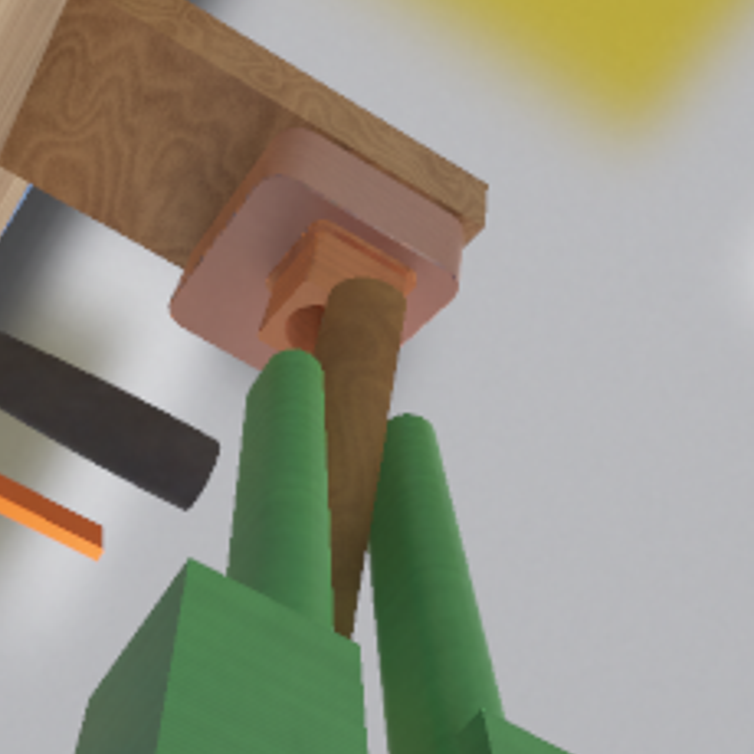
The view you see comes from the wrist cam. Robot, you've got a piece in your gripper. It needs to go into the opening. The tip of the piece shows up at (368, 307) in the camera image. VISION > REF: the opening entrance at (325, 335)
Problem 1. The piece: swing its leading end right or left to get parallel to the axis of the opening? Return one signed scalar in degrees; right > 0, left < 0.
0
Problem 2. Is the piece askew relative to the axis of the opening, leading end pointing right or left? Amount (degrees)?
0 degrees
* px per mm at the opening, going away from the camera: 3.1
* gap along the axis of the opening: 5.8 mm
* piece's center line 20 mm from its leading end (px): (351, 387)
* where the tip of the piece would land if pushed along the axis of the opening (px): (372, 287)
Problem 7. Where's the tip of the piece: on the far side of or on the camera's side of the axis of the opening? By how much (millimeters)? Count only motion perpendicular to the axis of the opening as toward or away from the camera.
17.8 mm to the camera's side
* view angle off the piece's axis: 47 degrees
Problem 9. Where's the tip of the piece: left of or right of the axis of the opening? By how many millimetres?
7.2 mm right
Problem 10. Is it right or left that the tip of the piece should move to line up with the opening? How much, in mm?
7.2 mm left
